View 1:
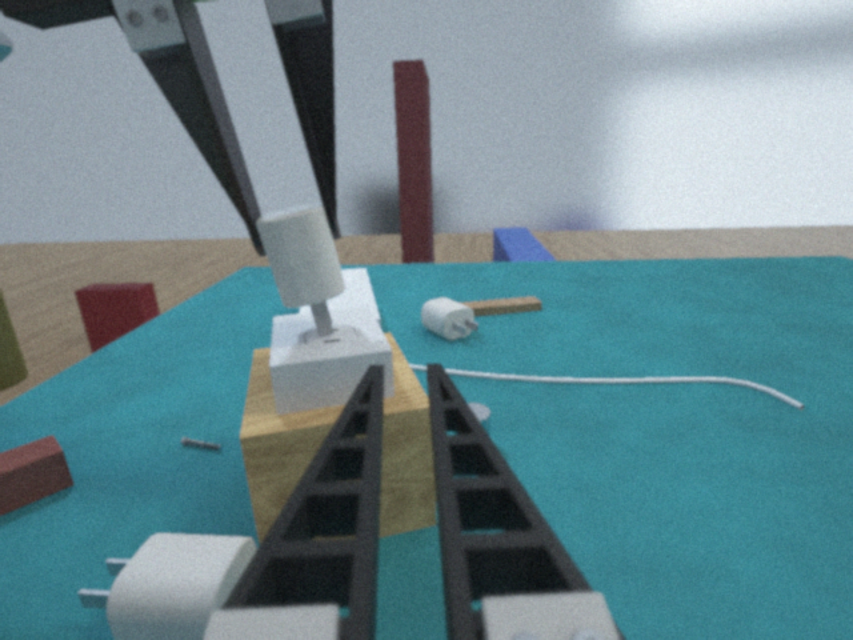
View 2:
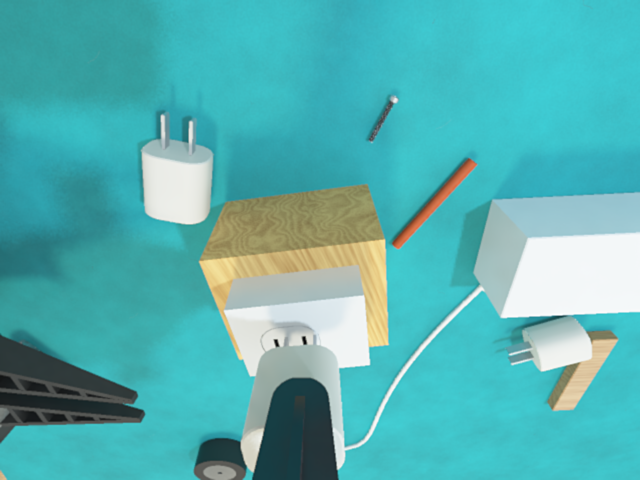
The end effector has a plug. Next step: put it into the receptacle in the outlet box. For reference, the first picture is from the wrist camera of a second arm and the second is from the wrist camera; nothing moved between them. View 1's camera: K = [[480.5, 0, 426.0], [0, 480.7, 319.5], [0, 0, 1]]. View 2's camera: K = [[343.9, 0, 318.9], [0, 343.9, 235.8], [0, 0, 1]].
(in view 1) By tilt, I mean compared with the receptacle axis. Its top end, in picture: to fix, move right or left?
right
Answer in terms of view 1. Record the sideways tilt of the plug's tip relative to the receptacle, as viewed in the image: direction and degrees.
Right, 10°
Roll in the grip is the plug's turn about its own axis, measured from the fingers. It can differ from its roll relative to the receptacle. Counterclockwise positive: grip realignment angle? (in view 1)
-5°
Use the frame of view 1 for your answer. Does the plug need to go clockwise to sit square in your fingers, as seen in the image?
Yes
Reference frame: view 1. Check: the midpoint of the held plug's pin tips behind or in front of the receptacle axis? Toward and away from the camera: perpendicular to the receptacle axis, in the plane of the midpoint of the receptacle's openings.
Behind
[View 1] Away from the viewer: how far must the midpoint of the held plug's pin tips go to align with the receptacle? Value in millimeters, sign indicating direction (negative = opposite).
-5
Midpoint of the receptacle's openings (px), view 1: (330, 335)
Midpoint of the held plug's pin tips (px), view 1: (326, 330)
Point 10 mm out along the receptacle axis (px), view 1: (328, 313)
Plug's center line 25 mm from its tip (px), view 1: (309, 275)
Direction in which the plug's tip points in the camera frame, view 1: [0.20, 0.91, 0.36]
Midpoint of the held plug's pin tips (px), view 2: (301, 340)
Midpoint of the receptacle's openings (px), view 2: (290, 342)
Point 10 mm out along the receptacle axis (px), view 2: (289, 361)
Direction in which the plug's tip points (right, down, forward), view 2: [0.00, -0.40, 0.92]
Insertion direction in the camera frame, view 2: [-0.02, -0.55, 0.83]
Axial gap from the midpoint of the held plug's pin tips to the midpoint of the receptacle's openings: 1 mm
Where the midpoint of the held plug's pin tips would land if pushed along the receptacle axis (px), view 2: (301, 339)
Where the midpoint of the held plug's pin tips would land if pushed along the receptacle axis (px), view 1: (326, 331)
